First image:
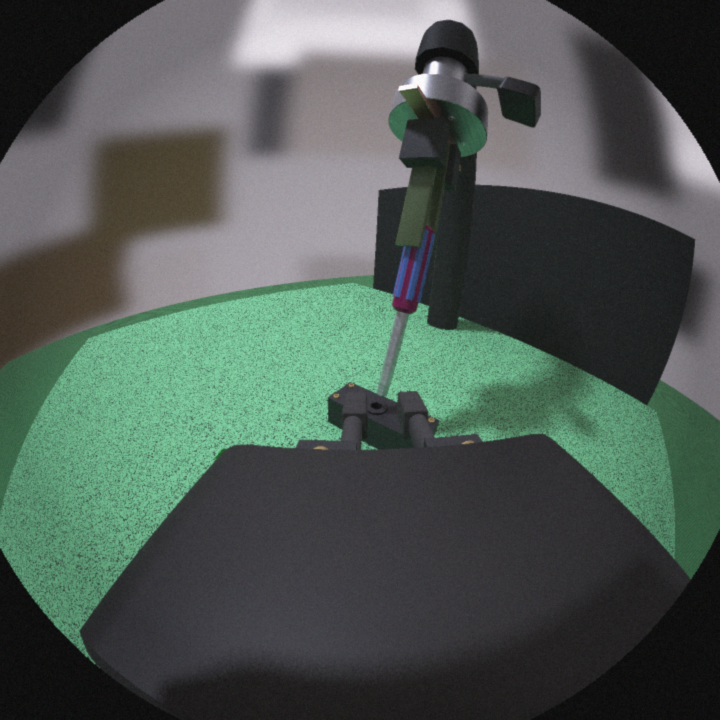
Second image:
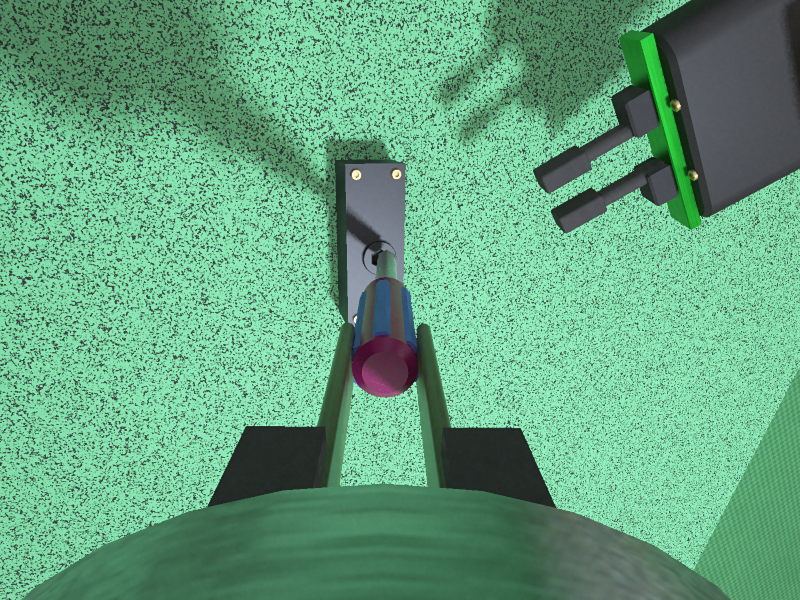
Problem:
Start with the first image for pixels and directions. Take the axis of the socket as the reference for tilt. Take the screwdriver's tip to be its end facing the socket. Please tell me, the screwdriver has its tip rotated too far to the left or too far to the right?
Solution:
Too far to the left.

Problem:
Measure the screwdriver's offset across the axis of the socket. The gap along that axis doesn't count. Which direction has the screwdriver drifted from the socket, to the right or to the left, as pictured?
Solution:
It has drifted to the right.

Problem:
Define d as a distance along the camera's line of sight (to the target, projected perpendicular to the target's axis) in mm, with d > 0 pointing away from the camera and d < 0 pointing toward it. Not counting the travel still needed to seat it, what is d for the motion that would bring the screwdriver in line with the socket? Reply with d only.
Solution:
2

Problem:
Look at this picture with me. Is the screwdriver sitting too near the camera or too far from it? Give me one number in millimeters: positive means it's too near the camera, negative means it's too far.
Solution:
+2 mm

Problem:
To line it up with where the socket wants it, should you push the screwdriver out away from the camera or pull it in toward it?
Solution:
Push out

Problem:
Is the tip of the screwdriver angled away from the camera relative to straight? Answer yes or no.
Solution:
no

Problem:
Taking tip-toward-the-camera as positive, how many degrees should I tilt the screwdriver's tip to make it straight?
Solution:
-14 degrees

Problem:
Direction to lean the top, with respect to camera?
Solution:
Toward the camera.
